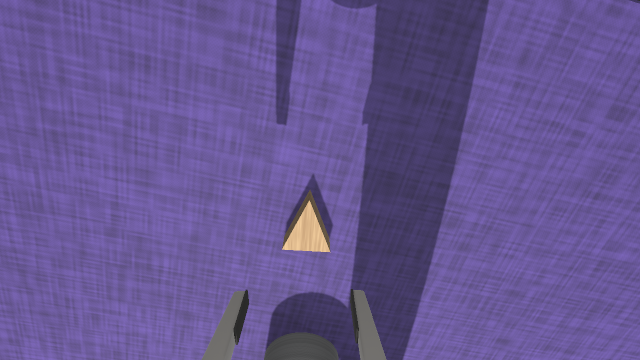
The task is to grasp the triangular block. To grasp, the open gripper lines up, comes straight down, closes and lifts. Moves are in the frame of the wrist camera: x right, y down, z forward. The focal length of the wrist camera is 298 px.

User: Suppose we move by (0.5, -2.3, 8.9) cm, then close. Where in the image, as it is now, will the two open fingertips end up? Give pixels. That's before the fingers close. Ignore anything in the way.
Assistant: (281, 225) and (345, 225)

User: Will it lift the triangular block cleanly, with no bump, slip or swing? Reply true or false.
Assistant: true
